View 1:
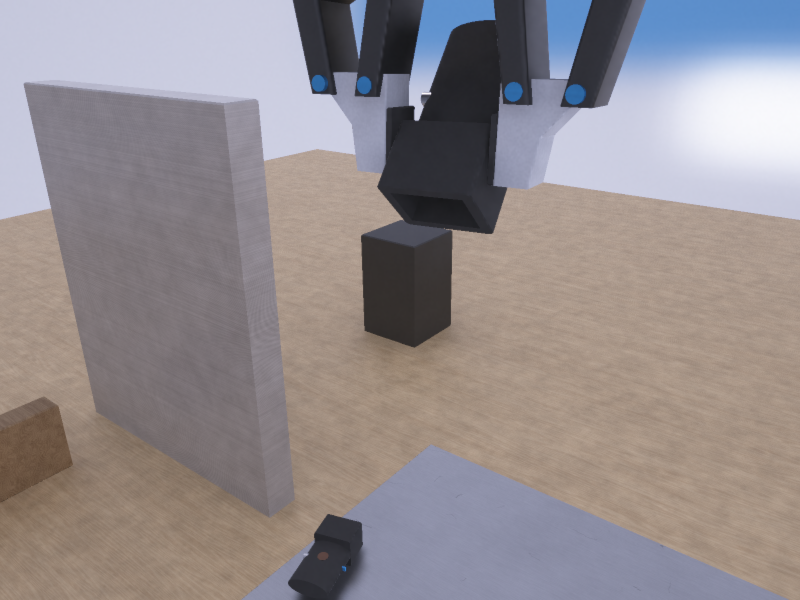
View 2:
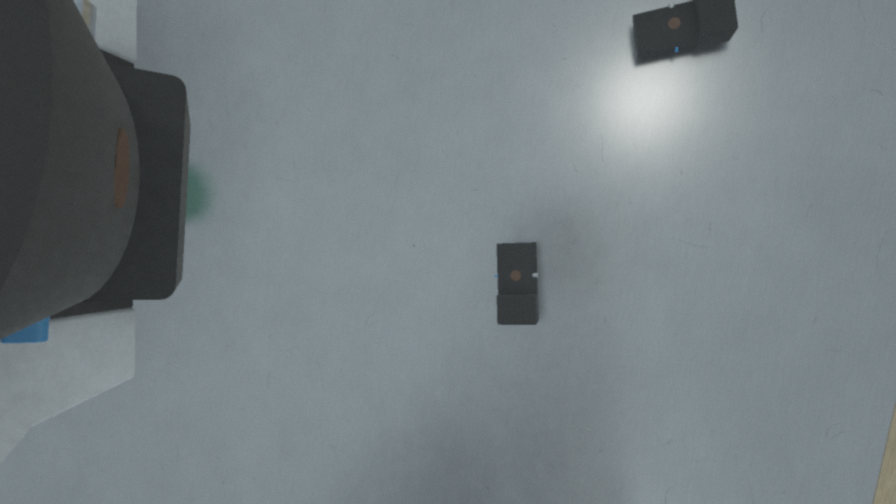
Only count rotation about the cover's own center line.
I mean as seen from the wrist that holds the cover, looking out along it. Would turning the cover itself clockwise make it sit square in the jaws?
no
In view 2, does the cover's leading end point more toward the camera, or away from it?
away
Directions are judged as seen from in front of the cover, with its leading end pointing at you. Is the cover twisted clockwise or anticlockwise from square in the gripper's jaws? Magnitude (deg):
anticlockwise, 2 deg
